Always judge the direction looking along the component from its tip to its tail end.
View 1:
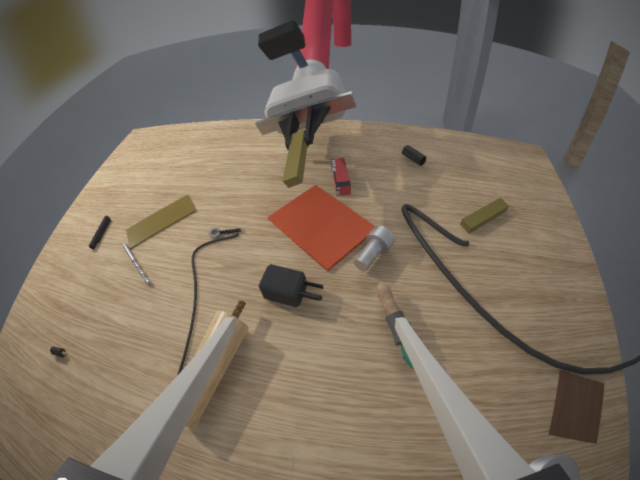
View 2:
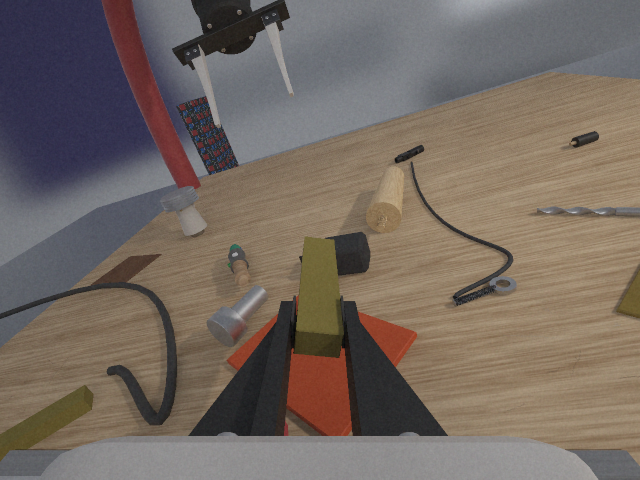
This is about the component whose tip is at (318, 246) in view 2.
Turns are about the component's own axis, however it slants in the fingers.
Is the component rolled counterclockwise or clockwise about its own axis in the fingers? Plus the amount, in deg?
7 deg counterclockwise
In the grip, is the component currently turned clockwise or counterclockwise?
counterclockwise
